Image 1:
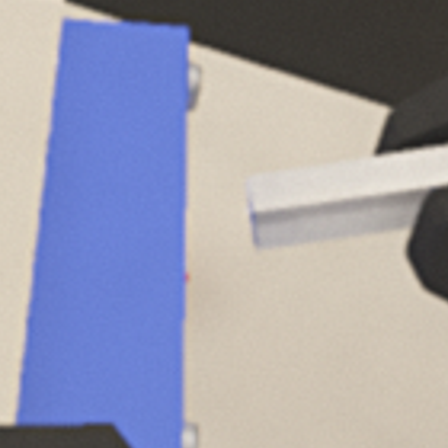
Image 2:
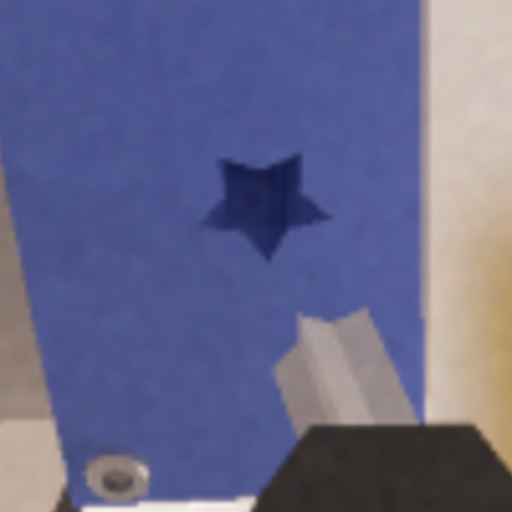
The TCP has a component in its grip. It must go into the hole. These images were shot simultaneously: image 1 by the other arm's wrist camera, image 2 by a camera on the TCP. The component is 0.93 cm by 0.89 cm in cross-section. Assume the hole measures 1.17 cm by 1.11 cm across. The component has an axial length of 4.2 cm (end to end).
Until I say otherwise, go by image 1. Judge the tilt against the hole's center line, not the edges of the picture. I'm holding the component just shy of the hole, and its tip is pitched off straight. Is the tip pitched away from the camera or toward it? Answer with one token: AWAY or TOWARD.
AWAY
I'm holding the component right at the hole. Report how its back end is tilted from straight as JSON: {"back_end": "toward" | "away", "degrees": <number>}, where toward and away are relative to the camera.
{"back_end": "toward", "degrees": 6}
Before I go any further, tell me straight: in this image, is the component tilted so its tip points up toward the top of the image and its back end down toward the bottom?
No
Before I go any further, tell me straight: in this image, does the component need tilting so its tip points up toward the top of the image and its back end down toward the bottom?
Yes
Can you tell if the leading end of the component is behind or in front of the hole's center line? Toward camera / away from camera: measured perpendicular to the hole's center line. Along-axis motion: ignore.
behind
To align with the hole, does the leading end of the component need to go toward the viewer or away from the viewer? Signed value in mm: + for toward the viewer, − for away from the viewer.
3.3
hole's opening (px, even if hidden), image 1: (174,282)
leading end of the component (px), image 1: (249,214)
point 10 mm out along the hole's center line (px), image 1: (255,289)
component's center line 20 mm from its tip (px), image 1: (411,190)
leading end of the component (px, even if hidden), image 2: (326,344)
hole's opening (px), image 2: (263,204)
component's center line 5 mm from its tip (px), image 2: (342,384)
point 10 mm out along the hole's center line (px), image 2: (262,272)
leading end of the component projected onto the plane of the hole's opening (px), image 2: (322,282)
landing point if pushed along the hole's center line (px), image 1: (179,208)
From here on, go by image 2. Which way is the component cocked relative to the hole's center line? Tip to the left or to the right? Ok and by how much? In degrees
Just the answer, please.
left, 14°
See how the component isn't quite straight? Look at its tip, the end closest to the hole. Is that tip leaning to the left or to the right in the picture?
Left
